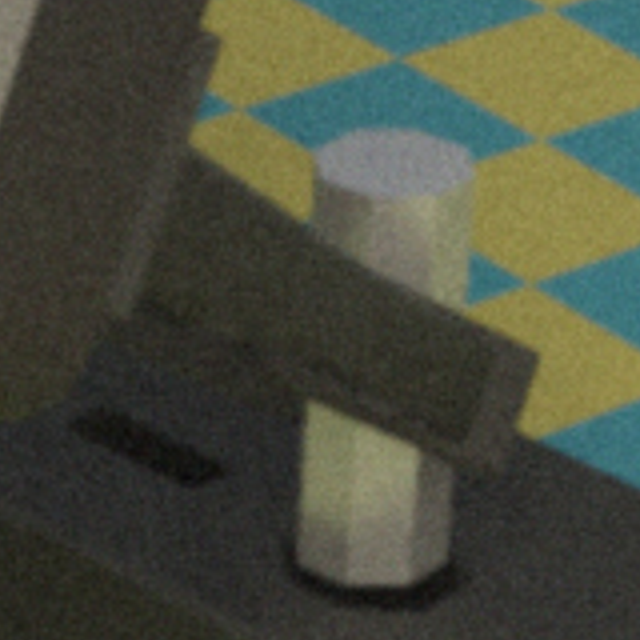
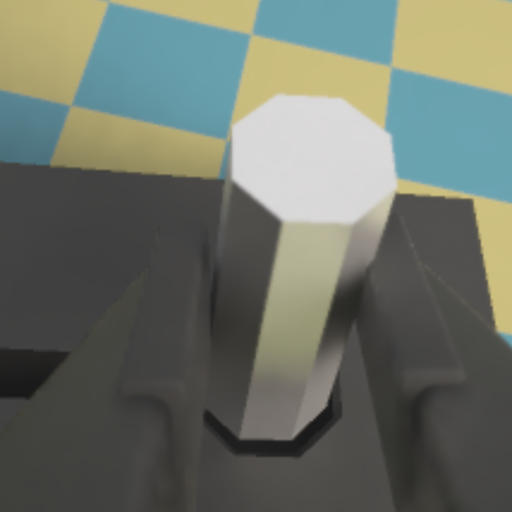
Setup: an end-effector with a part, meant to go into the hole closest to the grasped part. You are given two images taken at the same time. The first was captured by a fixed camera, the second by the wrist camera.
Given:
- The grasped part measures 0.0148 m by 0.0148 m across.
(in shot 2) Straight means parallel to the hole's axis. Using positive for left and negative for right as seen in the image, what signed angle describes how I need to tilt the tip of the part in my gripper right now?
3°
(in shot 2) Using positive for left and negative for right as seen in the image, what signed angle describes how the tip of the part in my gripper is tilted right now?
-3°
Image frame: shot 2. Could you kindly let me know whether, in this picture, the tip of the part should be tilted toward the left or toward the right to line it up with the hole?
The tip should be tilted toward the left.
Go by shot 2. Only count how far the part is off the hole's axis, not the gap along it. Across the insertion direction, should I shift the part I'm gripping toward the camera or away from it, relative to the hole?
I should shift it away from the camera.
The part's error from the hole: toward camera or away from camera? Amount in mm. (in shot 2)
Toward camera, 0.8 mm.
